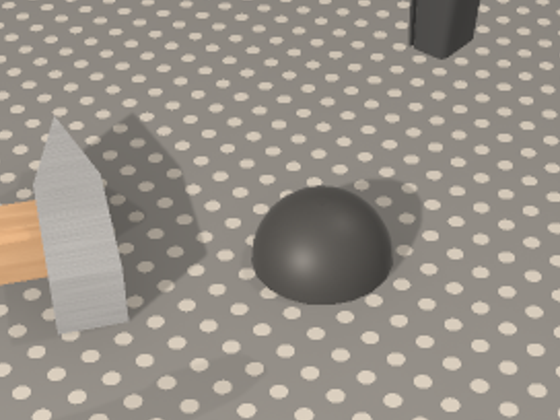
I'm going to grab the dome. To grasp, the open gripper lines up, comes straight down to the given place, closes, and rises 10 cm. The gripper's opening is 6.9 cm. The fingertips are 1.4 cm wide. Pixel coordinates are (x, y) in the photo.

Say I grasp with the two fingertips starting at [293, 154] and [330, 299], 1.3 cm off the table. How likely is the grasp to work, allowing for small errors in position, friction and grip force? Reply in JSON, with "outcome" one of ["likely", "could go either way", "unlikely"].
{"outcome": "could go either way"}
